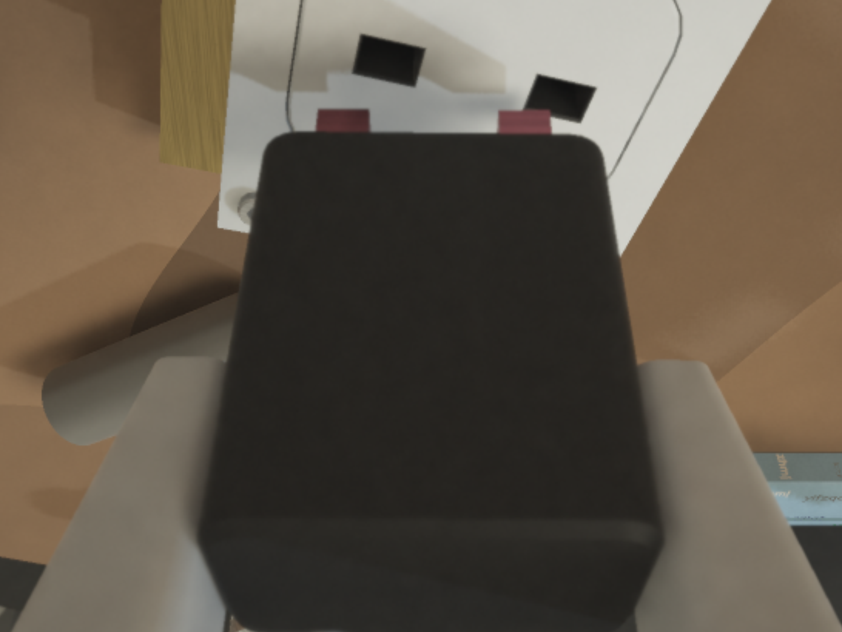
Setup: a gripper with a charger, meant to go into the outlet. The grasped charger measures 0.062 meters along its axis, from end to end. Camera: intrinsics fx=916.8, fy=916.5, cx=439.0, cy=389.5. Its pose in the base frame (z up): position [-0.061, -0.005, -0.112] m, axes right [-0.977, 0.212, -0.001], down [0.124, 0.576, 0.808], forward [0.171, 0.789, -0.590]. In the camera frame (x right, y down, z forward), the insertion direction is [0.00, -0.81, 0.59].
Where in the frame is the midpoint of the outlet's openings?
(475,80)
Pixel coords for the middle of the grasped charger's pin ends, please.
(433,120)
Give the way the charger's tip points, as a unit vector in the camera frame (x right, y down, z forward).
[0.00, -0.81, 0.59]
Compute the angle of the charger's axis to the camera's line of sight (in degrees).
37
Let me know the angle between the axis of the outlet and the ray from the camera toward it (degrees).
35
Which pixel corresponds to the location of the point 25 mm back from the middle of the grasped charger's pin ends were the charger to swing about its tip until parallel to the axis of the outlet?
(432,267)
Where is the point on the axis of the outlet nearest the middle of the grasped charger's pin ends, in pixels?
(476,99)
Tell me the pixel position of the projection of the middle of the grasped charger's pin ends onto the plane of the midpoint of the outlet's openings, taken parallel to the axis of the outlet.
(434,101)
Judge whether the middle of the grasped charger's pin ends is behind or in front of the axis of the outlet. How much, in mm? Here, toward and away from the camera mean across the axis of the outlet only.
2.9 mm behind
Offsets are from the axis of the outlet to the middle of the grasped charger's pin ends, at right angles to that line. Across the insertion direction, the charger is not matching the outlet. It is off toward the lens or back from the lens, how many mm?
Back from the lens, 2.9 mm.
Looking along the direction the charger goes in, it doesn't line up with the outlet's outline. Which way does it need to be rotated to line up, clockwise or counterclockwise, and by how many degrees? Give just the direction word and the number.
clockwise 14
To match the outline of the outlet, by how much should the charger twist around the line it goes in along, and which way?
Clockwise, 14°.
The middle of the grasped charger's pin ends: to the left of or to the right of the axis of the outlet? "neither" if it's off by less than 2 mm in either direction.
left
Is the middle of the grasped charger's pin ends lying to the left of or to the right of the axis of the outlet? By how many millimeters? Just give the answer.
5.2 mm left
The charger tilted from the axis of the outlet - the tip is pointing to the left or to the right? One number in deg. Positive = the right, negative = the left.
0
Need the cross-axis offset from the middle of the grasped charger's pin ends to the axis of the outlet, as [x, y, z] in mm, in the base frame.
[-5.7, -1.9, 0.0]
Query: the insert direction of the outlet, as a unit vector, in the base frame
[0.00, 0.00, -1.00]
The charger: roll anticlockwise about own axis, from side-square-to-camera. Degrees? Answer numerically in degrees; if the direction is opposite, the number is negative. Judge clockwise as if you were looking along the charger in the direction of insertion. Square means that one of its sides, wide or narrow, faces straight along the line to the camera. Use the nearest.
0
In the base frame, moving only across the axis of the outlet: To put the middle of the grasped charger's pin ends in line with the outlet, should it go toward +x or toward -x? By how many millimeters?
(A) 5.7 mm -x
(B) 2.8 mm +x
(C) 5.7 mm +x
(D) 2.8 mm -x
A
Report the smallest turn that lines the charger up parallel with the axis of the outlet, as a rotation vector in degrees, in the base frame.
[0, 0, 0]
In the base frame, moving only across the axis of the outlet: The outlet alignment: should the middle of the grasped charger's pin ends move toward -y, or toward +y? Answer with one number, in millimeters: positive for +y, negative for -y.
-1.9
